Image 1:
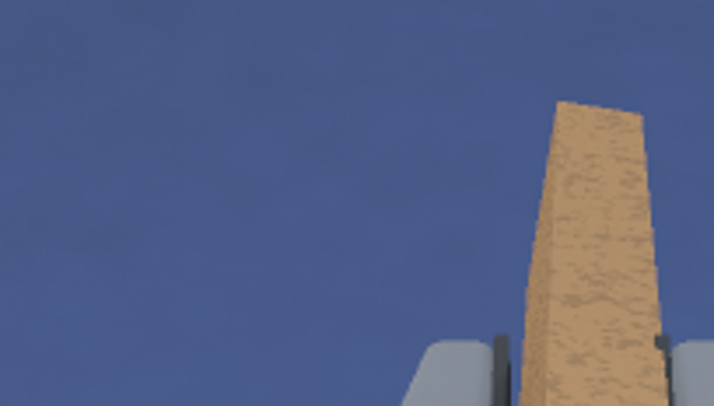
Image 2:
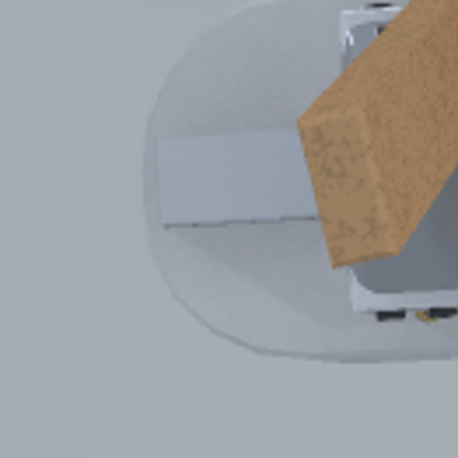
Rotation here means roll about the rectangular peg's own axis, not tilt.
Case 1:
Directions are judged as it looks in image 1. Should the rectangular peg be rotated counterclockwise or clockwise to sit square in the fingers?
Counterclockwise

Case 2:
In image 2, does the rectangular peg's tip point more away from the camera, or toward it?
Toward
